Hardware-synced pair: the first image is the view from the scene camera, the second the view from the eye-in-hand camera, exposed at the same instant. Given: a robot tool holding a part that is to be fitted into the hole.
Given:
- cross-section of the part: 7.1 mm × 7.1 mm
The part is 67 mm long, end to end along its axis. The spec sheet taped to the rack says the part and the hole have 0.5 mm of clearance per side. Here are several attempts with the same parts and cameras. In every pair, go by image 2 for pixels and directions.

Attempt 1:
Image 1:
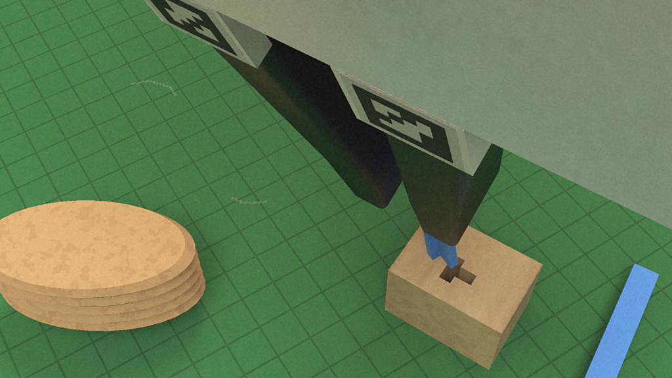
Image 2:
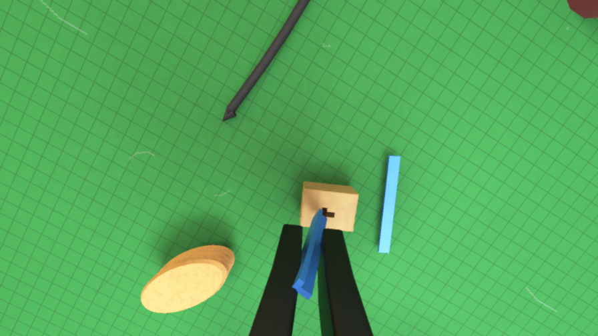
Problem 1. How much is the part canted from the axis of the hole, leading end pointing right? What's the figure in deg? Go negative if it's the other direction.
+10.9
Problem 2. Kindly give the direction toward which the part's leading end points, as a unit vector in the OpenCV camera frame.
[0.17, -0.21, 0.96]

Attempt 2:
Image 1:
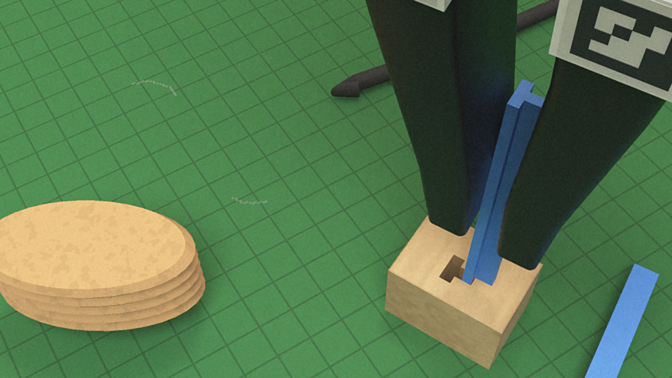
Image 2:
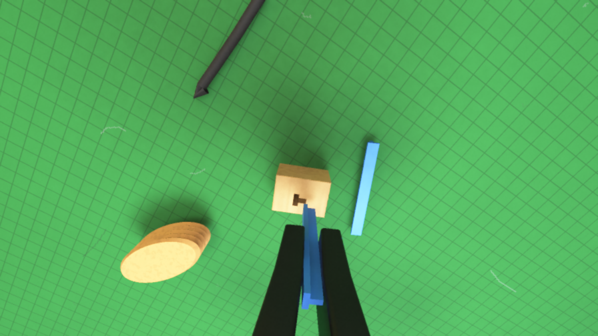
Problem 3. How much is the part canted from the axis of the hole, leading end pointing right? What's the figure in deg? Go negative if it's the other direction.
-0.4
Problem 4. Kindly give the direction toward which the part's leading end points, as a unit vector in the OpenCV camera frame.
[0.00, -0.33, 0.94]
